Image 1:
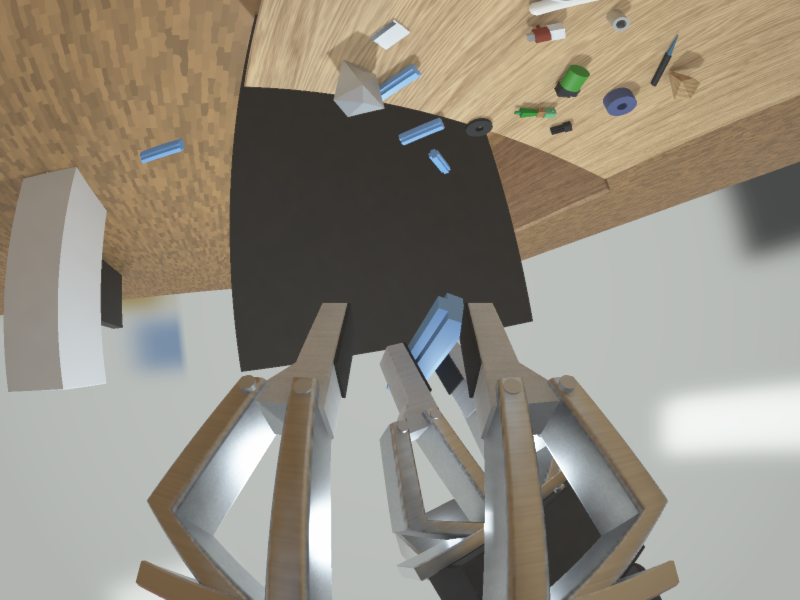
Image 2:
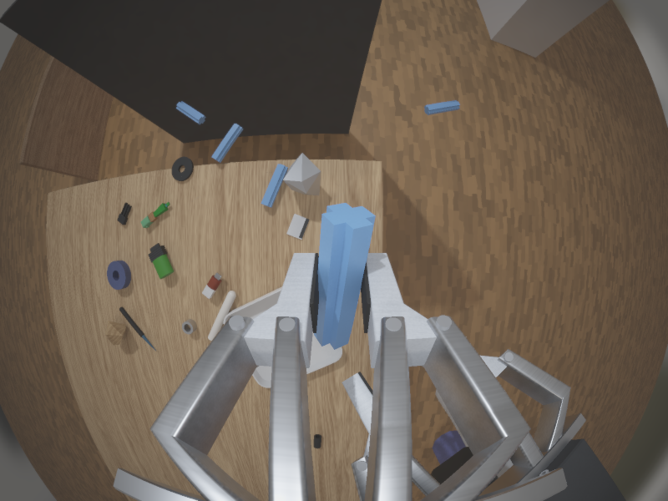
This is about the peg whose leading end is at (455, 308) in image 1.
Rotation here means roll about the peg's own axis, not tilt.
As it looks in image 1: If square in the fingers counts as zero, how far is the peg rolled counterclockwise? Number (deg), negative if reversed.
-32

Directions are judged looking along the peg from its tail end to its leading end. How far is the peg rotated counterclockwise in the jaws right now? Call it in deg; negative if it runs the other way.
32
